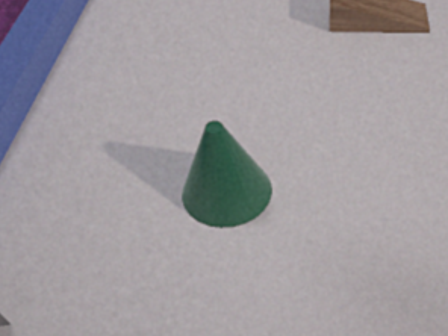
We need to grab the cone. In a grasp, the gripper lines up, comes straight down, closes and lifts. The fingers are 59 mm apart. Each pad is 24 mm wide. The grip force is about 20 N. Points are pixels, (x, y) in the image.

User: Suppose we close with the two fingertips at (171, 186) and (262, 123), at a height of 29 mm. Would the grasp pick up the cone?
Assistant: Yes
